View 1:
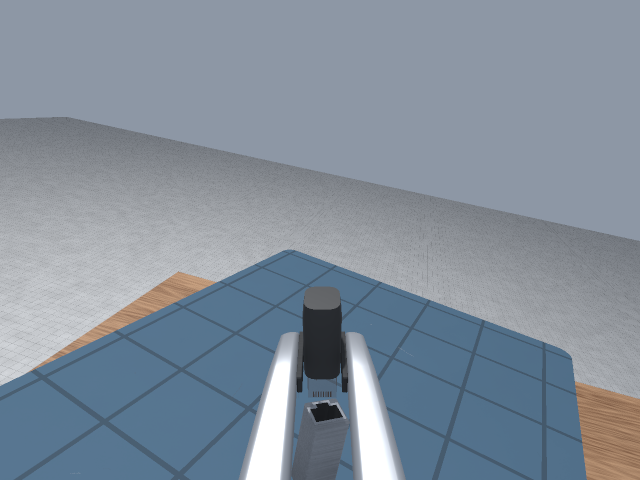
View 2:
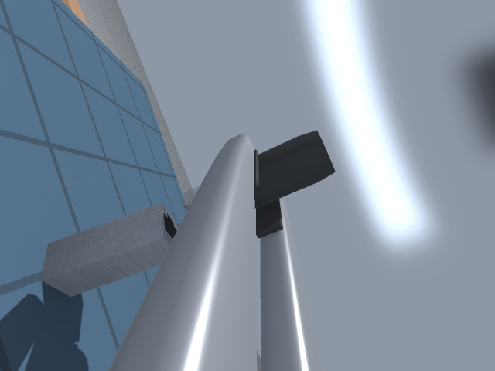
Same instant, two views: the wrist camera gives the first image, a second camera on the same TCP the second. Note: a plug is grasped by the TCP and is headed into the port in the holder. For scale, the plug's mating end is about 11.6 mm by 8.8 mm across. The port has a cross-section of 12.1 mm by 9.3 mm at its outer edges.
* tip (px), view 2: (191, 210)
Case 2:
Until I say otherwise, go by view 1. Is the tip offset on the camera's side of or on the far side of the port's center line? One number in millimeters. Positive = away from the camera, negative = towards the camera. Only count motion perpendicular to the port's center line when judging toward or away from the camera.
2.5
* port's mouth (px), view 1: (326, 413)
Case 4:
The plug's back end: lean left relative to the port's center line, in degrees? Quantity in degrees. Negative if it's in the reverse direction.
8
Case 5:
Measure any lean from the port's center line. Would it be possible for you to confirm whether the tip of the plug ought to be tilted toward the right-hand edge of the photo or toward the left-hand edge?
It ought to be tilted toward the left-hand edge.
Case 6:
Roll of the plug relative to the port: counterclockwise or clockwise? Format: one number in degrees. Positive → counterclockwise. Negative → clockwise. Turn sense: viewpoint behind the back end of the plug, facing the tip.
-22
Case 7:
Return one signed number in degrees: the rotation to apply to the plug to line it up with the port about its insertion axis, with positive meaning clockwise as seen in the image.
-22
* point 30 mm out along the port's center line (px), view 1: (339, 354)
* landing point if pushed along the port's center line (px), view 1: (318, 406)
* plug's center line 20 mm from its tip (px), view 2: (241, 188)
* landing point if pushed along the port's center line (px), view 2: (168, 218)
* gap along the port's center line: 8.4 mm
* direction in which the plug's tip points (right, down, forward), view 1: [0.00, 0.85, 0.52]
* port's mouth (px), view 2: (171, 230)
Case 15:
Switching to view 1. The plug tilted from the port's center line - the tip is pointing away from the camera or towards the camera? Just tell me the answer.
away
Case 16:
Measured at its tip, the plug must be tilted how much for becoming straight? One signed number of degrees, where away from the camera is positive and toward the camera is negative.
-12°
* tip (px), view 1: (322, 391)
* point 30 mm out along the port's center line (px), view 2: (253, 201)
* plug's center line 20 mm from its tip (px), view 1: (322, 357)
